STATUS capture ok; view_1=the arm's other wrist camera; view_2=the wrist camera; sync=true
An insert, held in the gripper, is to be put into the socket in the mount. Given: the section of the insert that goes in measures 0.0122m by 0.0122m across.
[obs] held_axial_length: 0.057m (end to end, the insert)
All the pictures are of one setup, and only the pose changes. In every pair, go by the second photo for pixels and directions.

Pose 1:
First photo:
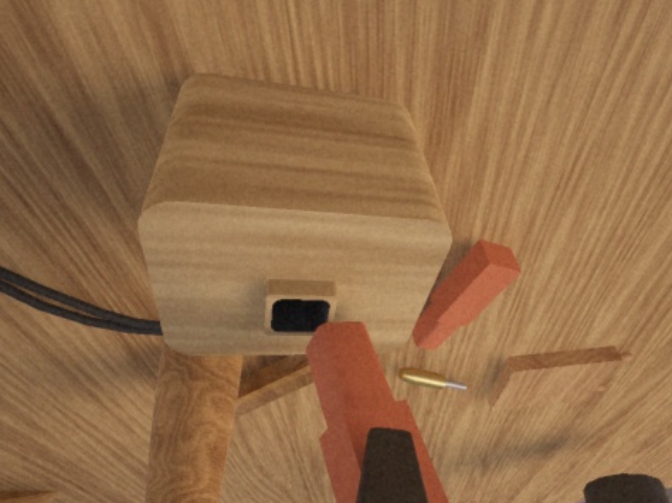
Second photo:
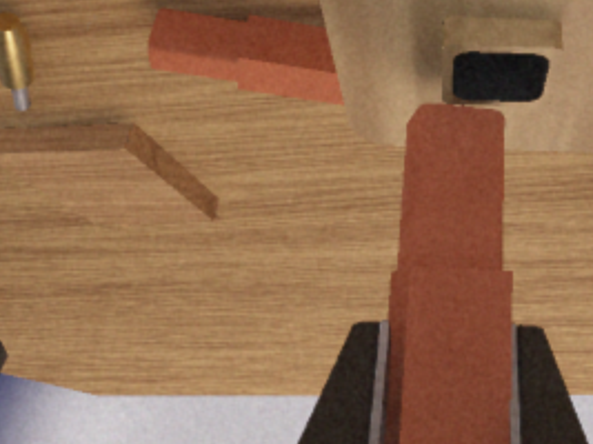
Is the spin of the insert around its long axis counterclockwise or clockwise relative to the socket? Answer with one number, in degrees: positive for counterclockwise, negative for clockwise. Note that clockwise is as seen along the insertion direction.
-13
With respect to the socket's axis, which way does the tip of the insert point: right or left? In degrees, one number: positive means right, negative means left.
1
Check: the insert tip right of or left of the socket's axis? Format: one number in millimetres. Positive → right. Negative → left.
-6
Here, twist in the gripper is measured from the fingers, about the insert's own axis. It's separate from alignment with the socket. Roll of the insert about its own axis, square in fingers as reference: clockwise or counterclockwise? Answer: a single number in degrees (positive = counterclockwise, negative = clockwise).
-13
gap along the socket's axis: 2 mm

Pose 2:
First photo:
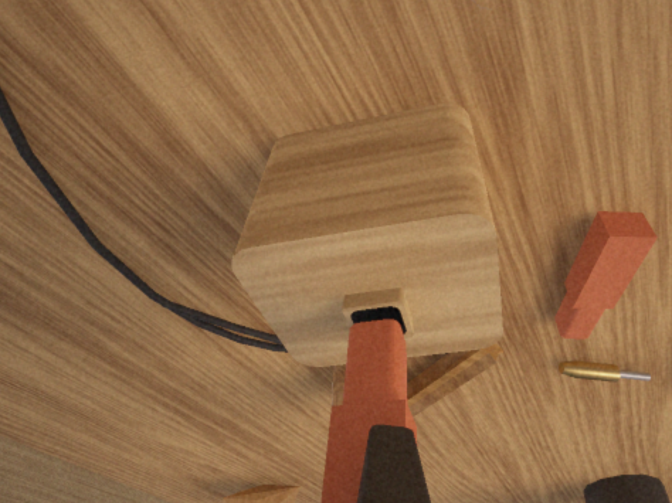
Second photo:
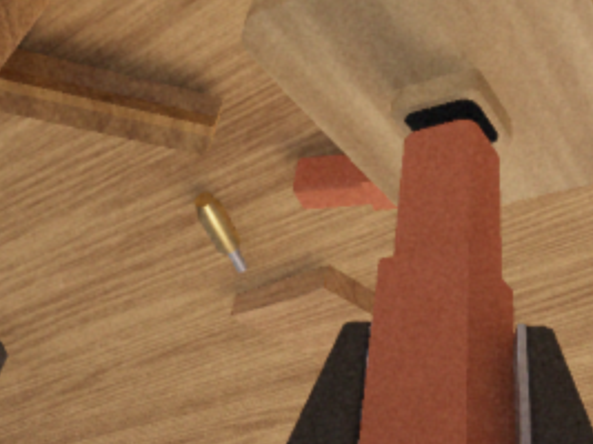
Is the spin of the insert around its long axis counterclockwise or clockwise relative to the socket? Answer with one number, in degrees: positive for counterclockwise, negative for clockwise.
0
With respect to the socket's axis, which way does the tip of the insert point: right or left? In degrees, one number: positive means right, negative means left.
0
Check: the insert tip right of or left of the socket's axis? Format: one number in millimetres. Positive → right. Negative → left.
0
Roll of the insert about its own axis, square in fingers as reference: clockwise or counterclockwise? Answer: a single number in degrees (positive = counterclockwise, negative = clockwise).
26
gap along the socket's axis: 4 mm

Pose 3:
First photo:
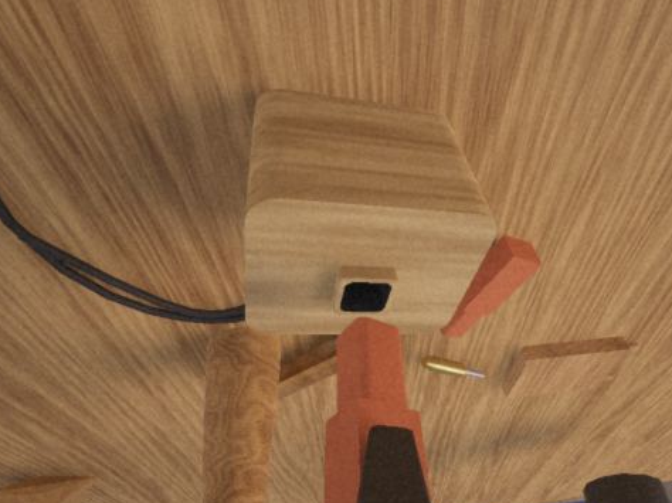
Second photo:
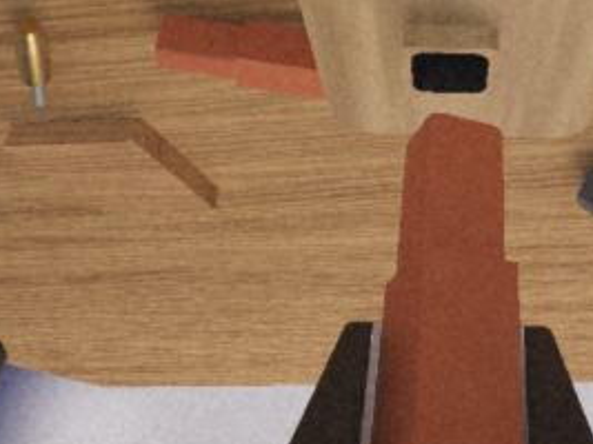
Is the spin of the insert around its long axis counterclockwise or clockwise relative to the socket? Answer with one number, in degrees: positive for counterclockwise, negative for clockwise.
-22
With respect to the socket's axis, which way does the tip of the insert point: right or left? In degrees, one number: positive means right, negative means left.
0
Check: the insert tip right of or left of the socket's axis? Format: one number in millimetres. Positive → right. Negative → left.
1
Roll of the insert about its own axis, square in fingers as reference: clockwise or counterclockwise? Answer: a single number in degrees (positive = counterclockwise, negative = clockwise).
-22
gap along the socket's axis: 12 mm

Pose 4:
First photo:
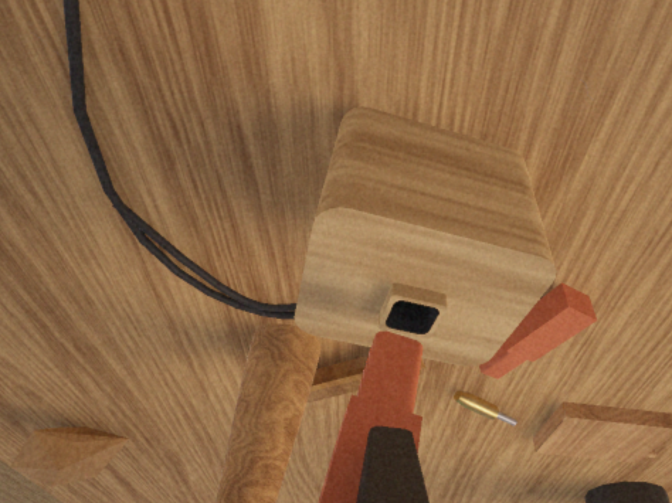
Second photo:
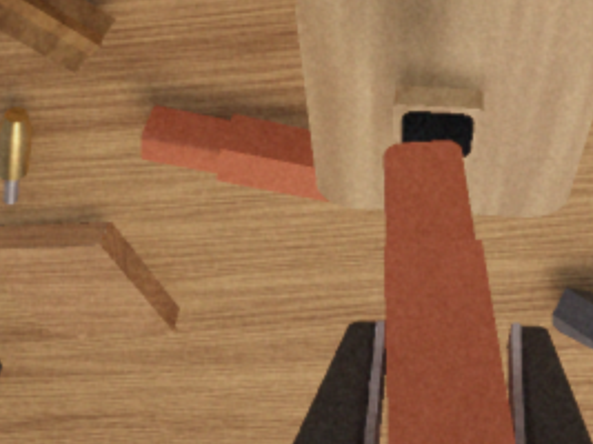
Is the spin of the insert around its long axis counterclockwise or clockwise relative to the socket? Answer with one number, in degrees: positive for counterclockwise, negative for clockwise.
2
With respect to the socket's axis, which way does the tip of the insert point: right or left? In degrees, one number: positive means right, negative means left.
-6
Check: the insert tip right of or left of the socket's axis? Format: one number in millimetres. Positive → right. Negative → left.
-2
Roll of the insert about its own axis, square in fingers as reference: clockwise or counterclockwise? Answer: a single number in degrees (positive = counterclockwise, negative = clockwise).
0
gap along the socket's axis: 10 mm

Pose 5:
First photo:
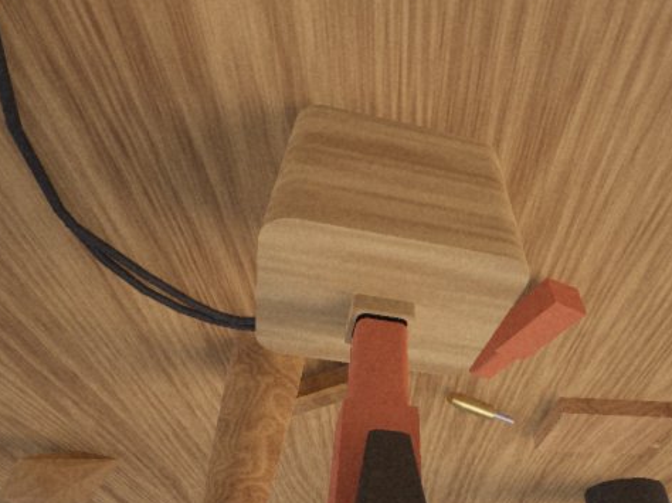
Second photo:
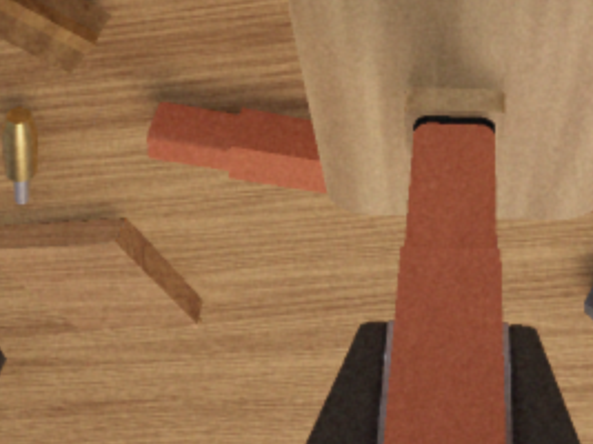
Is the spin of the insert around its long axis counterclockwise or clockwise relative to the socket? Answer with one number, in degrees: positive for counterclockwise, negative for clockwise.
0
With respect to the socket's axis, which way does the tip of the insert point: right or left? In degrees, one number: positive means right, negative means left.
0
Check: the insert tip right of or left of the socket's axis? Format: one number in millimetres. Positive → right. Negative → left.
0
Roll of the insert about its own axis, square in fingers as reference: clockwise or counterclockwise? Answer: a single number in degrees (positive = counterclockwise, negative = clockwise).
0
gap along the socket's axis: 1 mm
